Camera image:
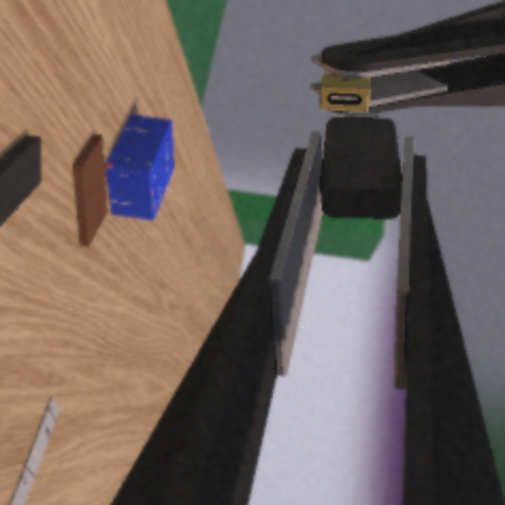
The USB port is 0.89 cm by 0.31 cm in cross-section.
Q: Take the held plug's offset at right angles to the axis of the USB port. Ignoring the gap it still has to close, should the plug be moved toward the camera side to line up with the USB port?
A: No
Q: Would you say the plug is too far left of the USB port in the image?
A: No
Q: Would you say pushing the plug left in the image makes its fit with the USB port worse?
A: No
